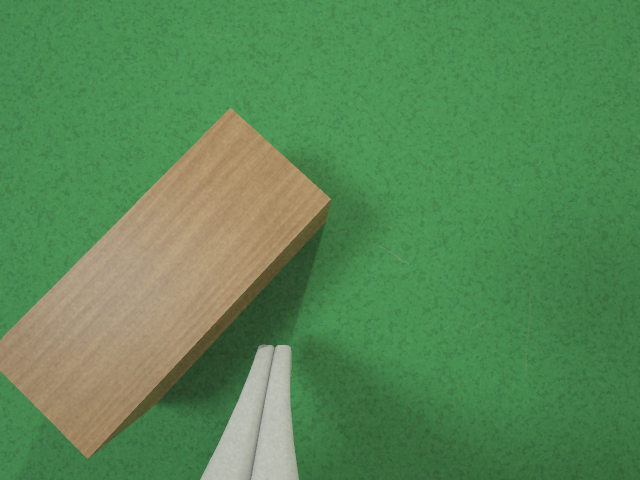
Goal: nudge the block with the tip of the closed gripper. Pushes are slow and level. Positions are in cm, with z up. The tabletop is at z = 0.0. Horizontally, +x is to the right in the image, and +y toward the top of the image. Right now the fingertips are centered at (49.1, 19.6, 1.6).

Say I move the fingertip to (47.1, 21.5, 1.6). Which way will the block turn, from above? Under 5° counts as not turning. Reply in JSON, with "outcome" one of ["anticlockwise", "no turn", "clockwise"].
{"outcome": "no turn"}

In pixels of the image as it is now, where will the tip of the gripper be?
(202, 286)
